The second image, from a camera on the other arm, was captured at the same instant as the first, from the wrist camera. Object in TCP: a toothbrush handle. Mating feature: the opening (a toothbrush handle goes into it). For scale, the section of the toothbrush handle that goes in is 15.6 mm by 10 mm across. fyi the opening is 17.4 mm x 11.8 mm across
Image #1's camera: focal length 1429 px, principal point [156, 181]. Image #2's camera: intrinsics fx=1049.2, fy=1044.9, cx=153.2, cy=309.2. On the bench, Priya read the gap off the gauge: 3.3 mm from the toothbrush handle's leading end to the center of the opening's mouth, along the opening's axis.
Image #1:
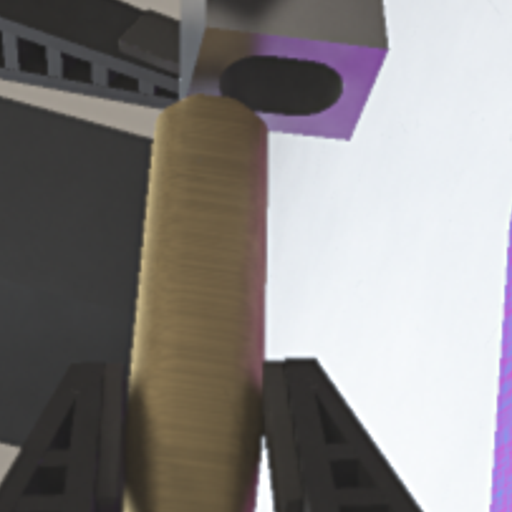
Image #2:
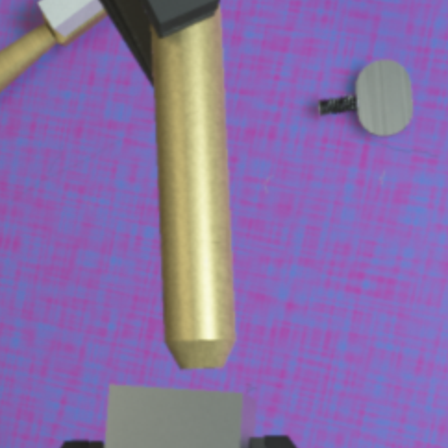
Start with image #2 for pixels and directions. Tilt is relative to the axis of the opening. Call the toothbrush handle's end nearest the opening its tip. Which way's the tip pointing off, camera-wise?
Away from the camera.

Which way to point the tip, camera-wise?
Toward the camera.

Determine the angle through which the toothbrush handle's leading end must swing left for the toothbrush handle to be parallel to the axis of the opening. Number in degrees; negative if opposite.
6

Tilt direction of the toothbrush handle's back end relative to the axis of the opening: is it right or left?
left

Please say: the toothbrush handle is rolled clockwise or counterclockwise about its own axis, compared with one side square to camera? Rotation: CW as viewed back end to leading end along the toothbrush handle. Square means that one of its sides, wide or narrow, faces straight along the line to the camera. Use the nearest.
clockwise

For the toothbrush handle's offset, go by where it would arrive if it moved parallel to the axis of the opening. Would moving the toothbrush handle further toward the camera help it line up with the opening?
No

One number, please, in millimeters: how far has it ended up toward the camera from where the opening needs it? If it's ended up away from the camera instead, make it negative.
+9.3 mm

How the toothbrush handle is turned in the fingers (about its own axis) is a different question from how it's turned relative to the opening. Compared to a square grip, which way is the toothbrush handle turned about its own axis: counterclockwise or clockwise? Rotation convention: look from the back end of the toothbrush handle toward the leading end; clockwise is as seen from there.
clockwise
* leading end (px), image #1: [213, 111]
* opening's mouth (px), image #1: [281, 86]
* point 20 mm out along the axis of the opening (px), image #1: [287, 201]
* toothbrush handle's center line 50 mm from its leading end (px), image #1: [196, 412]
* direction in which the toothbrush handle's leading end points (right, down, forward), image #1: [0.07, -0.71, 0.70]
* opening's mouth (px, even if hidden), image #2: [187, 392]
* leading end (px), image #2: [201, 368]
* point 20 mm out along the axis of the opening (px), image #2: [196, 266]
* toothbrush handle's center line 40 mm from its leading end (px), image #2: [190, 101]
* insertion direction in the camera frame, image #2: [-0.07, 0.99, -0.12]
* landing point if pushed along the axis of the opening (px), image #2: [200, 391]
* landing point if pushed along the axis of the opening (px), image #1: [212, 93]
